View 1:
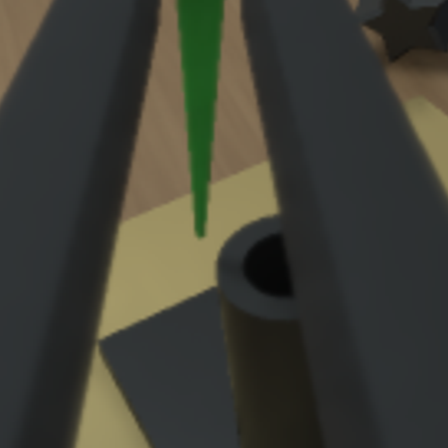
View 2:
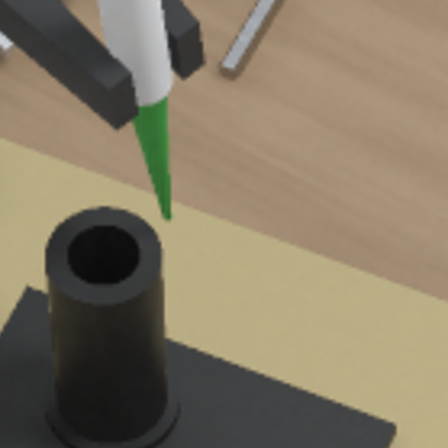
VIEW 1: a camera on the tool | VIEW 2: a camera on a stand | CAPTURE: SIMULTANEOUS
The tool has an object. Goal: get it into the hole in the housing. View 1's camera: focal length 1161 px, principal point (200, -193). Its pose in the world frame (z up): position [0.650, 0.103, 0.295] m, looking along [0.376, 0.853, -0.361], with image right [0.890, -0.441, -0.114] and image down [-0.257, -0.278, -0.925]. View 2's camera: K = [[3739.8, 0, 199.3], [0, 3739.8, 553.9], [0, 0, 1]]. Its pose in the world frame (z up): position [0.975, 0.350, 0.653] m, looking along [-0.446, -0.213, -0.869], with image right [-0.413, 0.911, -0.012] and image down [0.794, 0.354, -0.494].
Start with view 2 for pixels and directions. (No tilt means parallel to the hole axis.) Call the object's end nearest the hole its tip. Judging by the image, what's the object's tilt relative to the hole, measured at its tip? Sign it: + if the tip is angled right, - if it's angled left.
4°
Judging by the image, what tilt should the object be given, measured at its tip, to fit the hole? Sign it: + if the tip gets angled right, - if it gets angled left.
-4°
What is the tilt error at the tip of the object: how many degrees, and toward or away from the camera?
5° away from the camera
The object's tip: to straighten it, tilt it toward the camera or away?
Toward, by 5°.
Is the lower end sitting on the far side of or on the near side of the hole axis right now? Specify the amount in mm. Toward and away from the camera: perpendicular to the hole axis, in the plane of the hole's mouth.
4.0 mm to the far side
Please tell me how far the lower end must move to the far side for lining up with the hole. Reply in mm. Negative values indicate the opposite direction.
-4.0
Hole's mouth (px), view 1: (287, 263)
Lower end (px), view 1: (200, 235)
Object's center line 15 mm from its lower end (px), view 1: (200, 130)
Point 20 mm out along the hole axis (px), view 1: (272, 126)
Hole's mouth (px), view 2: (103, 255)
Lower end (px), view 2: (167, 217)
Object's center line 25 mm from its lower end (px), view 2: (152, 132)
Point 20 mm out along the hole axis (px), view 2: (98, 176)
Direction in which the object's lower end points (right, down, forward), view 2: [0.08, 0.40, 0.91]
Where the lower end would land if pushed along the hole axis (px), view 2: (168, 230)
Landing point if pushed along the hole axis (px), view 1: (203, 255)
